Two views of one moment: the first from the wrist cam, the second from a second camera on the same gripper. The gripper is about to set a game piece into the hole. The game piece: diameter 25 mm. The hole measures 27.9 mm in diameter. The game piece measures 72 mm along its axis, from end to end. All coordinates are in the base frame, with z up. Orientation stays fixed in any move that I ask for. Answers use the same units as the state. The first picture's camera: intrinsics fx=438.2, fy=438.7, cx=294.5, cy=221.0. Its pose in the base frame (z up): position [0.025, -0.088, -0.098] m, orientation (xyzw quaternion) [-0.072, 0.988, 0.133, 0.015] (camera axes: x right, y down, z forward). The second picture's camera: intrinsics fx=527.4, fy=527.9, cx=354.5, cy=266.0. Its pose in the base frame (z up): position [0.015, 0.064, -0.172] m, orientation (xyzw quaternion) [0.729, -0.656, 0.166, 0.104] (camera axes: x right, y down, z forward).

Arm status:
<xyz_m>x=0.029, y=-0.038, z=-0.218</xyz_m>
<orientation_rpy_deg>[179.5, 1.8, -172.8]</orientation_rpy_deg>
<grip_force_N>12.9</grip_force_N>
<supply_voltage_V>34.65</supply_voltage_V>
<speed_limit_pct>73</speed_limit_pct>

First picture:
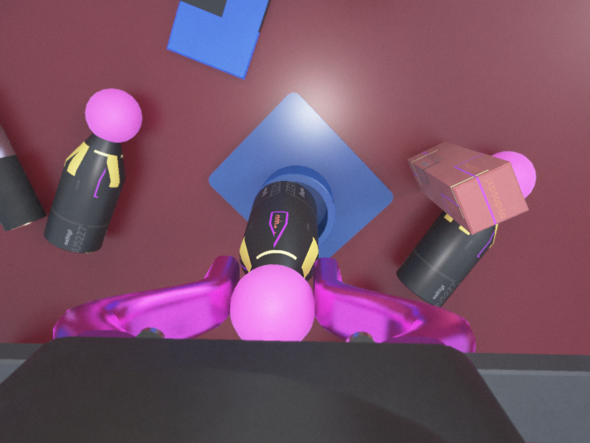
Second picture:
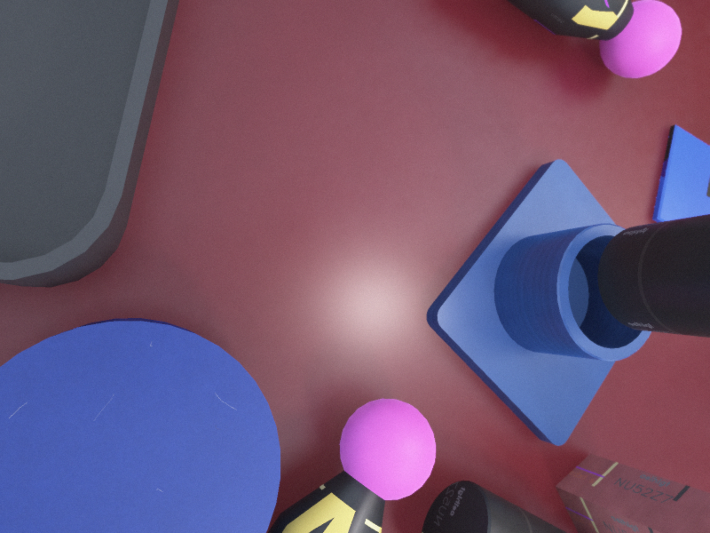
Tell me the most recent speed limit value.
73%
